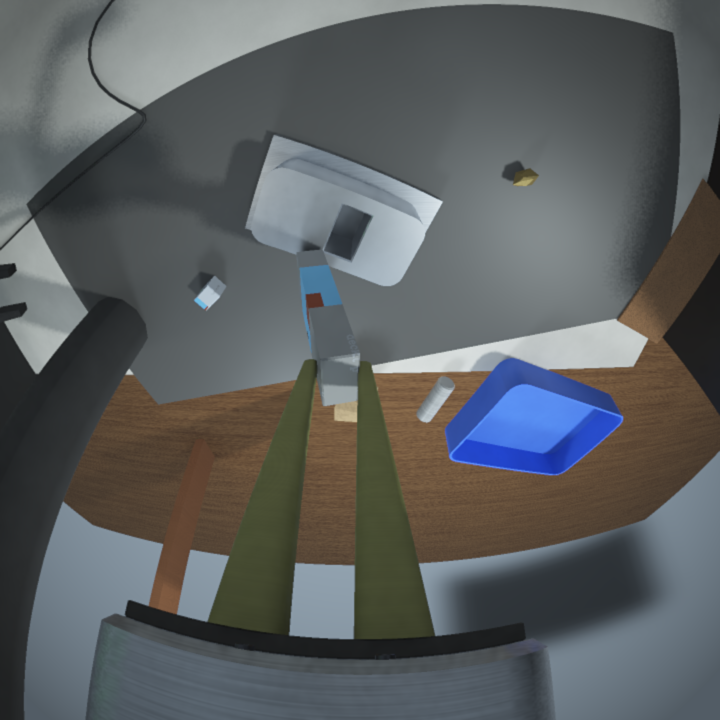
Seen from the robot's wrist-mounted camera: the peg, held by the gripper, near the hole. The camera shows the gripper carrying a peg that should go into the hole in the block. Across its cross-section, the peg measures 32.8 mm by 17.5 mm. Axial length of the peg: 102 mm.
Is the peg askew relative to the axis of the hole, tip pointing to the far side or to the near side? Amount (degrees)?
near side, 0.3°

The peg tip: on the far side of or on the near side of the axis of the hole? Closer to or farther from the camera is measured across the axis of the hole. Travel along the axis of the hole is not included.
far side

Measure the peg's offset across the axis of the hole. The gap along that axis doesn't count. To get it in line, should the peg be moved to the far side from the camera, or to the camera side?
To the camera side, 31.1 mm.

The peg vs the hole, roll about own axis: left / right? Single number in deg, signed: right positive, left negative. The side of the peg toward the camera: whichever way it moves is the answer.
-20.8

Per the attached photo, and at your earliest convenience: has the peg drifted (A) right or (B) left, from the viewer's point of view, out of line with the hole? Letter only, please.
B

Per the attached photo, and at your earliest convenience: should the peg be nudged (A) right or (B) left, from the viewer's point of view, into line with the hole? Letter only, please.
A

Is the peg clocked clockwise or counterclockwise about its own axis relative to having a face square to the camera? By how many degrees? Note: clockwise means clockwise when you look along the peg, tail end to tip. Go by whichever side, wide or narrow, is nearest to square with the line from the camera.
clockwise, 10.5°

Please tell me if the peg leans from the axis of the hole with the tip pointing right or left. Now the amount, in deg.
left, 15.0°

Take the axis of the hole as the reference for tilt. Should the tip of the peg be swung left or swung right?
It should be swung right.

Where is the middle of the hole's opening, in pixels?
(346, 233)

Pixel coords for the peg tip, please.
(310, 271)

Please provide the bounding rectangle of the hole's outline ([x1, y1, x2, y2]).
[323, 204, 371, 261]

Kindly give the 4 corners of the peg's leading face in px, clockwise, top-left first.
(297, 252), (321, 250), (322, 289), (300, 291)

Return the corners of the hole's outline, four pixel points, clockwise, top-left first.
(342, 204), (371, 216), (350, 261), (323, 251)

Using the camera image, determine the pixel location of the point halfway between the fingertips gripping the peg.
(337, 366)

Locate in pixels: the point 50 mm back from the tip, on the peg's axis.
(321, 314)

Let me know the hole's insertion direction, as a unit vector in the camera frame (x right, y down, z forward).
[0.01, -0.66, 0.75]

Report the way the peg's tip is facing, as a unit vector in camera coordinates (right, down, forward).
[-0.24, -0.69, 0.68]

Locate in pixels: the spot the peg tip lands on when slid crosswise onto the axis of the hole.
(346, 235)

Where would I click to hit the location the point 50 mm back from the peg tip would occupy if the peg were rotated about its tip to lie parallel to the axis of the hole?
(299, 311)

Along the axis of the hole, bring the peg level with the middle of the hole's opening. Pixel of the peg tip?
(310, 269)
